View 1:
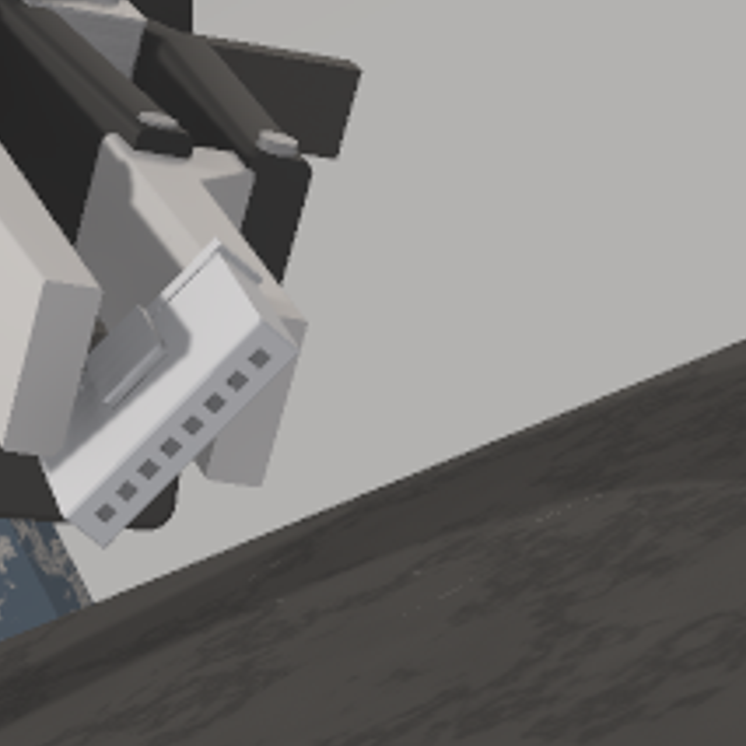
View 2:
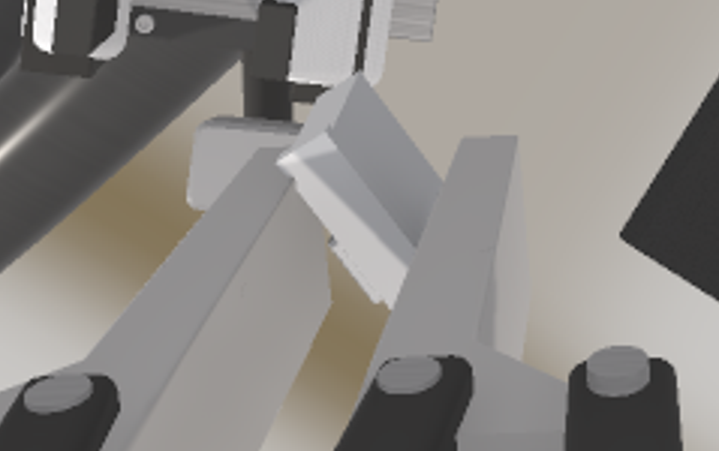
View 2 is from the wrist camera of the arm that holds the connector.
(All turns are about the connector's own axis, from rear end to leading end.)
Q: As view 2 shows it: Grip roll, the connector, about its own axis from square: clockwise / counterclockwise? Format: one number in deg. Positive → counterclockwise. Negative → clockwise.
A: 29
